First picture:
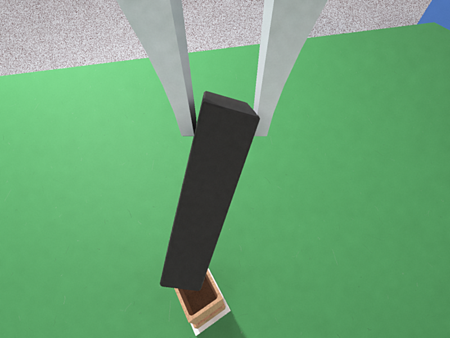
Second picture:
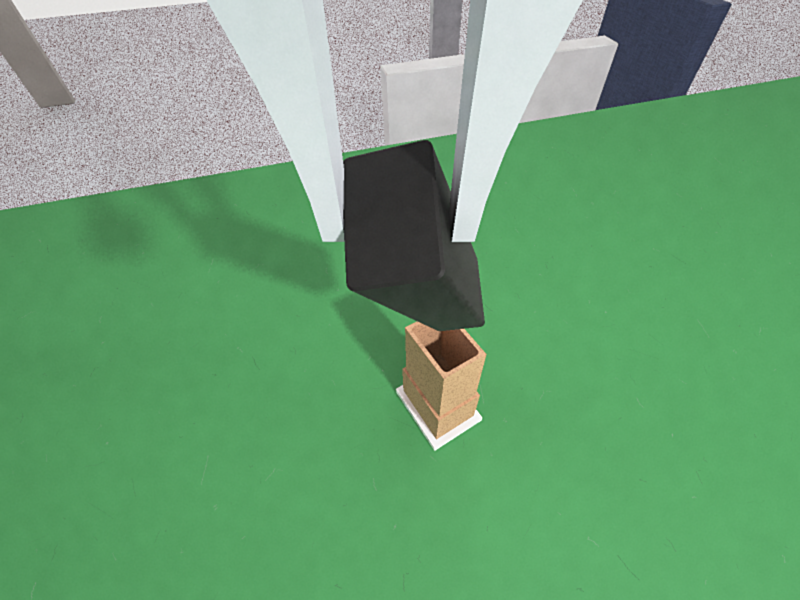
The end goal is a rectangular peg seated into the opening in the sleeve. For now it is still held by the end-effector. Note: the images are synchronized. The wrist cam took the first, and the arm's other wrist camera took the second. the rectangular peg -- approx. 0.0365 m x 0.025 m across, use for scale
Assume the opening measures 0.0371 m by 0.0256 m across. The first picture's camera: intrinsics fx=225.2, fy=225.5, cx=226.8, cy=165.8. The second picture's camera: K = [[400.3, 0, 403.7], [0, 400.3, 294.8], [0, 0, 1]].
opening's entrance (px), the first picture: (194, 284)
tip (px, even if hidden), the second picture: (456, 293)

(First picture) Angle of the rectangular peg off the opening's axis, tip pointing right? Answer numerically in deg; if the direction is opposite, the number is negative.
-15

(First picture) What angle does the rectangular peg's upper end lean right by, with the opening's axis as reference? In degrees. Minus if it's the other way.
15
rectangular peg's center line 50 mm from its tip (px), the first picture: (200, 203)
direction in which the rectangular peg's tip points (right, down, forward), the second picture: [0.28, 0.18, 0.94]

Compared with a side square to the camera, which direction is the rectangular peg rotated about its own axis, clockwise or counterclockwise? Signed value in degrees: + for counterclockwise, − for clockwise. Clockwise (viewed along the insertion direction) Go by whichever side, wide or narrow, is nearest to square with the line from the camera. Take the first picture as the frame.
7

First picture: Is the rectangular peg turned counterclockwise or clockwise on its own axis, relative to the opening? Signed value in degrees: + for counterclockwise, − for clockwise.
-32

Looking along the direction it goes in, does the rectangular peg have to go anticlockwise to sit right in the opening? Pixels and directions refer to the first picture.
Yes
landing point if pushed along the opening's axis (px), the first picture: (191, 278)

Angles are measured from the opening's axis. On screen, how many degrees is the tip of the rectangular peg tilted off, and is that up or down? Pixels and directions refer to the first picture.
28°, down
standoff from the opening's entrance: 49.3 mm
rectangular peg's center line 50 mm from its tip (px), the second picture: (436, 270)

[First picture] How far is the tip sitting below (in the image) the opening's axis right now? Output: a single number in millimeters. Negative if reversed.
-4.2
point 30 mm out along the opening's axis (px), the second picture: (447, 310)
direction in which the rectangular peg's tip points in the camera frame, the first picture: [-0.28, 0.88, 0.39]
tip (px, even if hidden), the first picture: (183, 264)
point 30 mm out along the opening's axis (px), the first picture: (190, 277)

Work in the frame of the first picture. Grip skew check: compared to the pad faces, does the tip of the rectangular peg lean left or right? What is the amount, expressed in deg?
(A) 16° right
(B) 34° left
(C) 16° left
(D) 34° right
C
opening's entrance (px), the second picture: (444, 340)
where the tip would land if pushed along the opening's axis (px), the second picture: (449, 346)

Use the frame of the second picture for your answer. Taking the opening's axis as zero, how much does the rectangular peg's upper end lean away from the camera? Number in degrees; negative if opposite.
-31

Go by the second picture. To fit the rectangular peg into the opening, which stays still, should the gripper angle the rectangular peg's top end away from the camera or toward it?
Angle the top end 31 degrees away from the camera.
